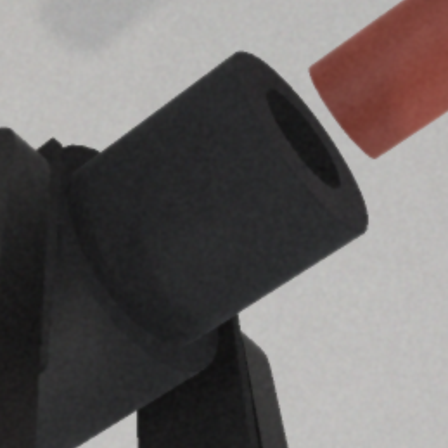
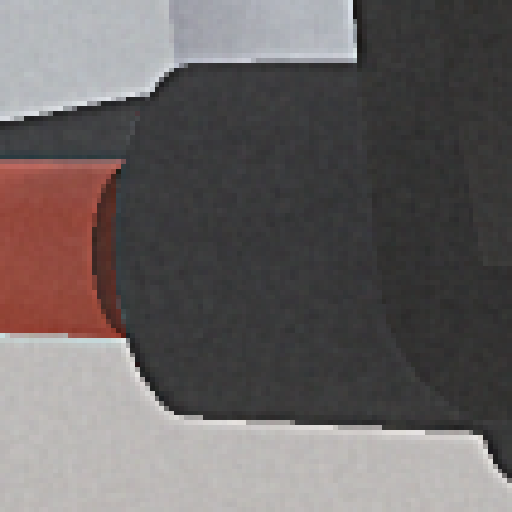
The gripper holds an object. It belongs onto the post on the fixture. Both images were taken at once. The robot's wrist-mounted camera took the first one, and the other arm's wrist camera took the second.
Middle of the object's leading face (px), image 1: (303, 138)
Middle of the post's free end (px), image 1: (343, 111)
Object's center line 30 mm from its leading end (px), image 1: (78, 292)
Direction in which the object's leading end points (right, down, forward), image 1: [0.75, -0.58, -0.33]
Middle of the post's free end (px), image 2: (133, 251)
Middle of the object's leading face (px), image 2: (193, 242)
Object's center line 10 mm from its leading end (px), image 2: (345, 245)
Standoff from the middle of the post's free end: 4.5 mm
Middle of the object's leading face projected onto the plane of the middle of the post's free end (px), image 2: (127, 241)
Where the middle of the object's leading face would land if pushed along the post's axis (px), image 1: (341, 112)
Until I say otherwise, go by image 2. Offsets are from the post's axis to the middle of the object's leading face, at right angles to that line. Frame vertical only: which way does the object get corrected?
Toward the bottom
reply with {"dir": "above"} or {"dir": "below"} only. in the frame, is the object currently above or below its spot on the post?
{"dir": "above"}
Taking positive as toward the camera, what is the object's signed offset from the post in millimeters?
+0.8 mm
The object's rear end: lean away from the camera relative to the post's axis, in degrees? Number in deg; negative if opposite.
0.0
